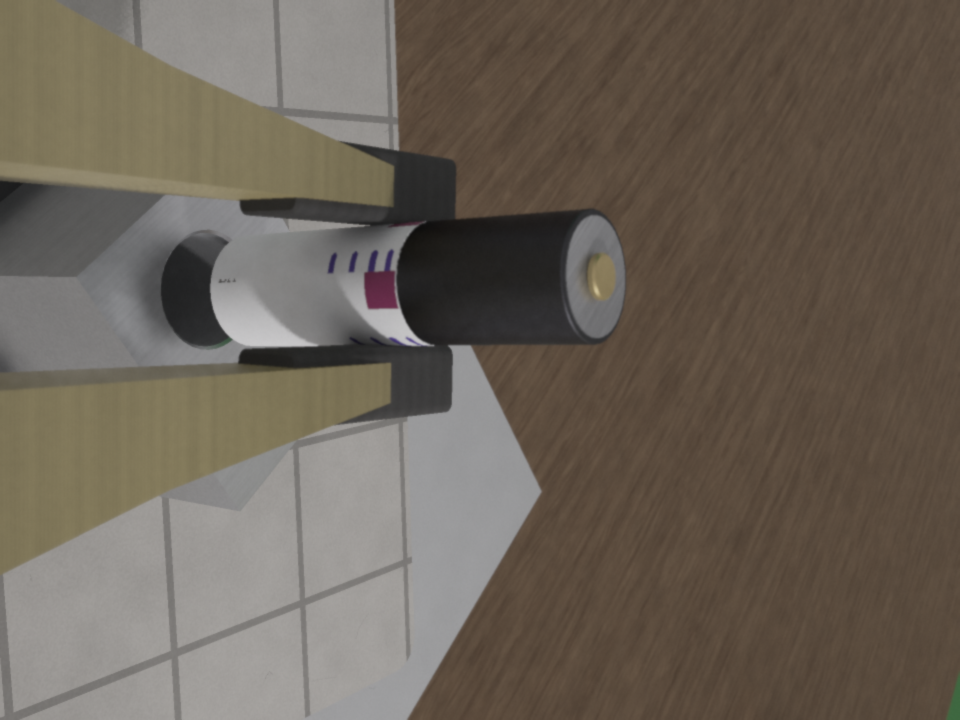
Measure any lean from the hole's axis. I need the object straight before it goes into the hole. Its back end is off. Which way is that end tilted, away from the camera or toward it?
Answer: Away from the camera.
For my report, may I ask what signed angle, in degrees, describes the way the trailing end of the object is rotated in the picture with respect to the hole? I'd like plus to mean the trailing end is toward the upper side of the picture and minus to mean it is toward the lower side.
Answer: +2.7°
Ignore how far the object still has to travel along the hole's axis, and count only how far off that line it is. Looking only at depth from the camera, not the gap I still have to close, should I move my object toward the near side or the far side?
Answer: Toward the near side.
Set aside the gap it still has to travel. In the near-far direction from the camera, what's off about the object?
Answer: It's too far from the camera.
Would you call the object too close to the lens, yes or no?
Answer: No
